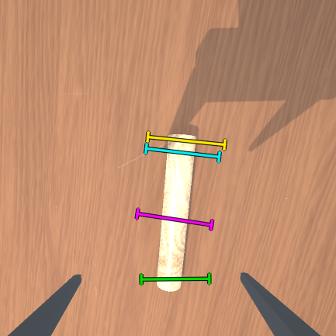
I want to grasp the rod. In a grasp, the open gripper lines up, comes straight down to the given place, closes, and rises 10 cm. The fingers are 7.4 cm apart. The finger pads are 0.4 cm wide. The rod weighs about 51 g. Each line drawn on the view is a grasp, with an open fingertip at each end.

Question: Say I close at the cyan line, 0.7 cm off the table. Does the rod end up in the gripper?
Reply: Yes.
